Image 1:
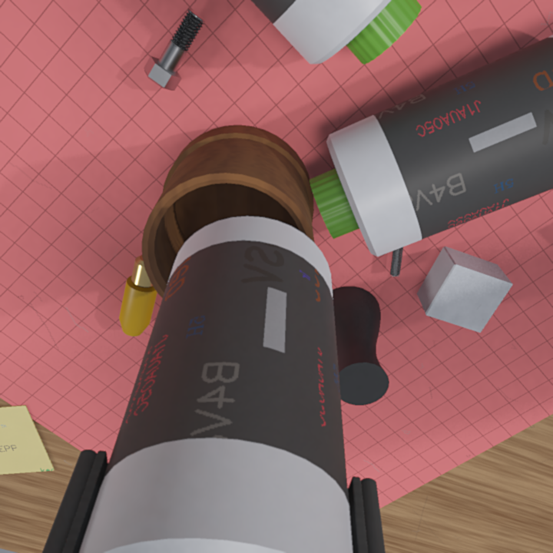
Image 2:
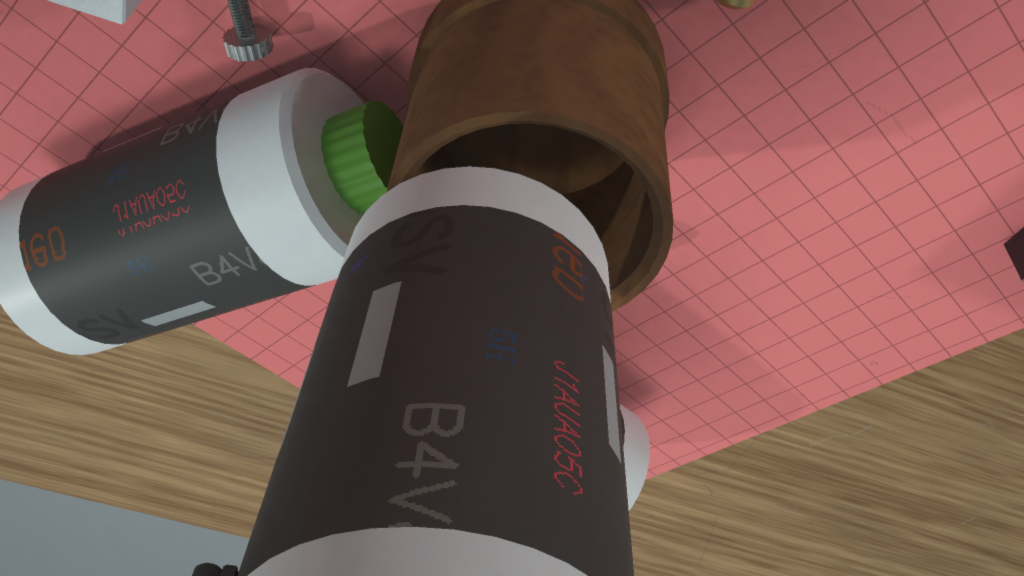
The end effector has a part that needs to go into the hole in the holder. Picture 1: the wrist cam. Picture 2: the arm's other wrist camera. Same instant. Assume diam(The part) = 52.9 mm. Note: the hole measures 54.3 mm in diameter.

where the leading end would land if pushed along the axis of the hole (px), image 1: [254, 260]
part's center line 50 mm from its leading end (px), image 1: [238, 398]
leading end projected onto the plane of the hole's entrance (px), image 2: [484, 226]
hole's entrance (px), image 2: [527, 233]
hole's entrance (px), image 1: [228, 257]
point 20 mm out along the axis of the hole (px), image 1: [223, 284]
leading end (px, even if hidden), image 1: [252, 281]
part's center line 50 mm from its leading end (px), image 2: [455, 466]
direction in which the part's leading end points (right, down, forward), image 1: [0.04, -0.60, 0.80]
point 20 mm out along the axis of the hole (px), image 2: [521, 300]
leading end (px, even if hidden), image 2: [477, 275]
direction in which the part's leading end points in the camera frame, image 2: [0.04, -0.60, 0.80]

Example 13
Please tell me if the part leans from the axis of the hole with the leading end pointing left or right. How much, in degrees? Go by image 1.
0 degrees

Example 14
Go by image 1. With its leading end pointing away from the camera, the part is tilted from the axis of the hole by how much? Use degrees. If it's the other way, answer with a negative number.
-8

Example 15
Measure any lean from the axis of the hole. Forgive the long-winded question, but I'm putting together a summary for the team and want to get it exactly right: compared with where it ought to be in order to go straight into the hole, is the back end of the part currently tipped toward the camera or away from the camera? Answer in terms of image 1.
Away

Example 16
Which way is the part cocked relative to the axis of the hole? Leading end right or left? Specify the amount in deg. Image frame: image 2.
left, 1 degree
